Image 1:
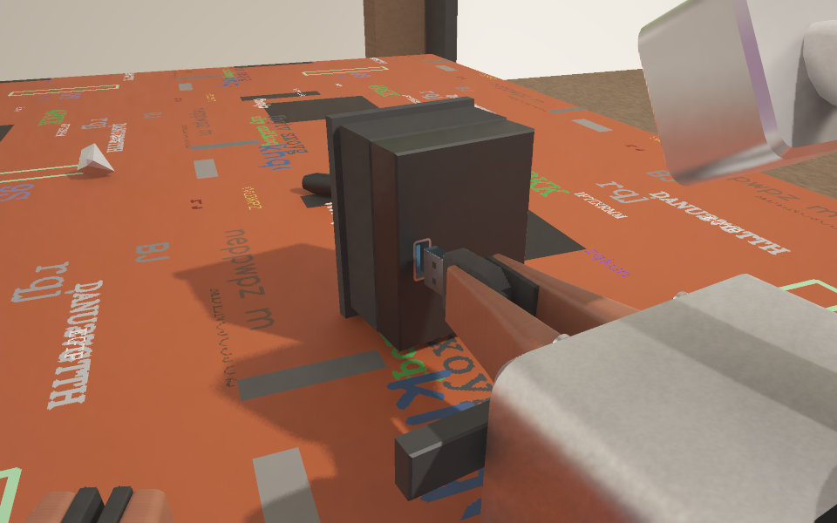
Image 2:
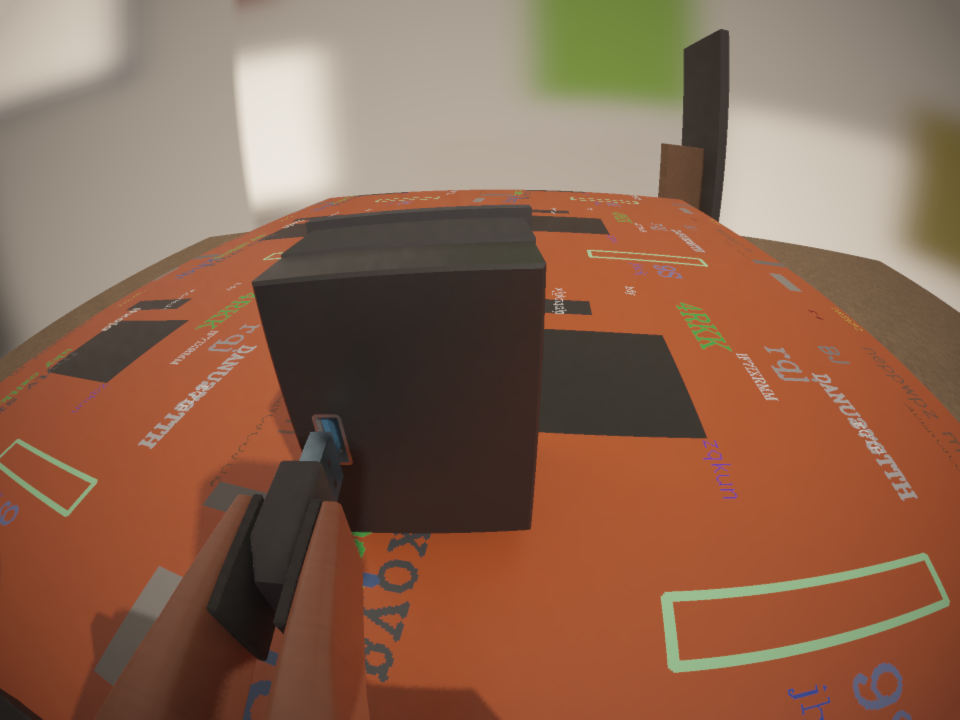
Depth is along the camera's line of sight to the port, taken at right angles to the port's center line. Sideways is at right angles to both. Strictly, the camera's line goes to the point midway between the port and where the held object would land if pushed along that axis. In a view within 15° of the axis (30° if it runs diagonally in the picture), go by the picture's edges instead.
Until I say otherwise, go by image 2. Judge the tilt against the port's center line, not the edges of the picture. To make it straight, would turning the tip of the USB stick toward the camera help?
Yes
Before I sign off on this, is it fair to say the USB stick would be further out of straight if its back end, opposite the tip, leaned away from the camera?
No
